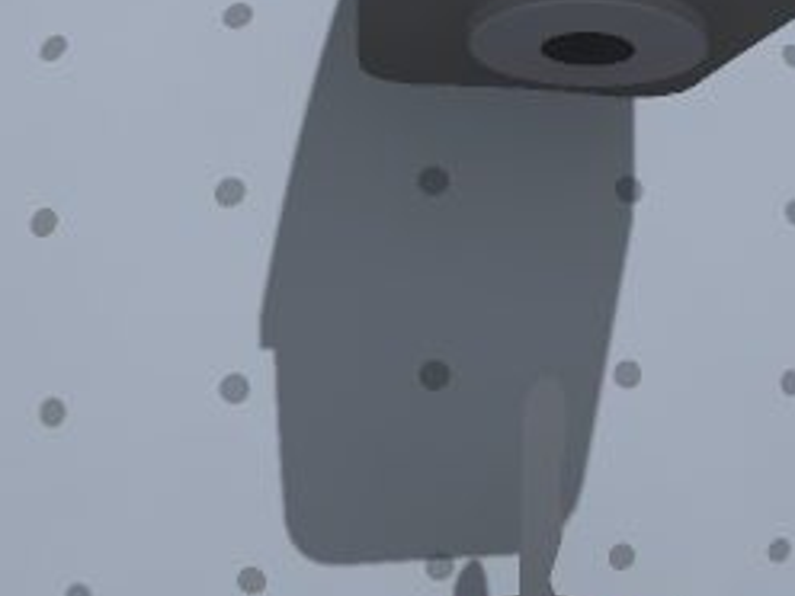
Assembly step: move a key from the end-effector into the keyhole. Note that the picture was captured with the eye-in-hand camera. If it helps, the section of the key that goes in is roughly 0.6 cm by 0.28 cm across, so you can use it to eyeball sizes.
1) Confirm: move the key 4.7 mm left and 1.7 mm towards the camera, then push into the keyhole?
No. That move goes the wrong way. Turn the key 12 deg clockwise, as seen from its rear end. Shift the key 4.7 mm right and 1.7 mm towards the camera. Then guide it straight in.
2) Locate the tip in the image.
[547, 376]
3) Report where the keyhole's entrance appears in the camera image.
[588, 49]
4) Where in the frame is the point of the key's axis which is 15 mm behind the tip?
[544, 488]
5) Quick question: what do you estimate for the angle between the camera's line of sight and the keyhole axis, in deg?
67
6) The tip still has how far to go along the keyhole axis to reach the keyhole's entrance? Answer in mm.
44.7 mm
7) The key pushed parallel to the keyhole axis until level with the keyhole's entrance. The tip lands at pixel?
[551, 53]
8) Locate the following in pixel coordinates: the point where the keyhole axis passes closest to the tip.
[584, 377]
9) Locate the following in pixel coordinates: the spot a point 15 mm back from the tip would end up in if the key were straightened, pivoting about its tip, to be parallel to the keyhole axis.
[546, 488]
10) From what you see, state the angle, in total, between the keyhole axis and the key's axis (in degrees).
1
